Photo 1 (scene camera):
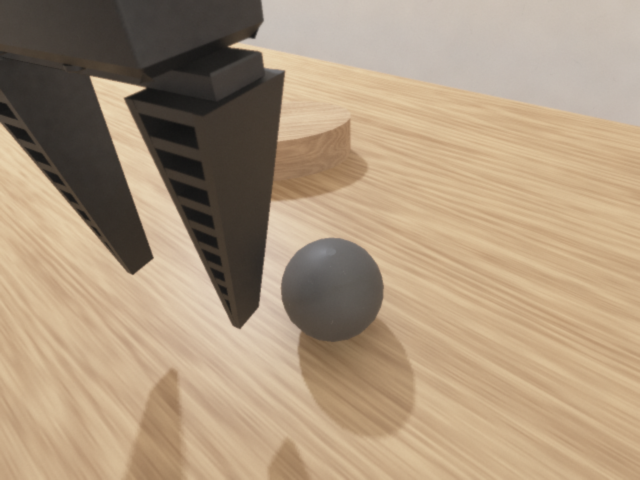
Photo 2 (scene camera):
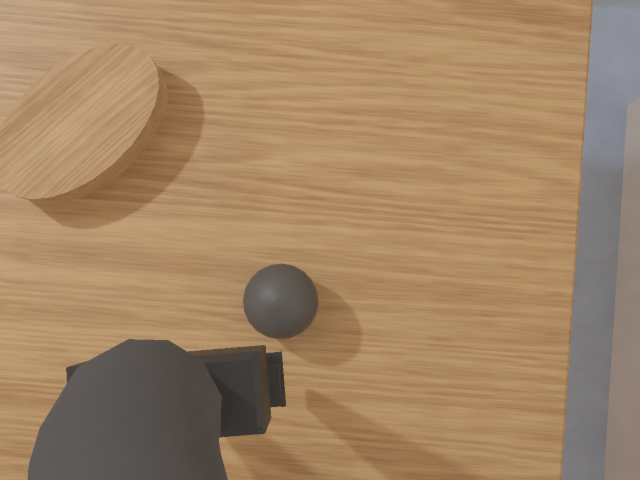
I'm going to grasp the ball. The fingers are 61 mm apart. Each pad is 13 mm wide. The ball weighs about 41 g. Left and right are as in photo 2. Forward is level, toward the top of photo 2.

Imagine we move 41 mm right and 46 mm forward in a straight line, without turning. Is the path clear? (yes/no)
no
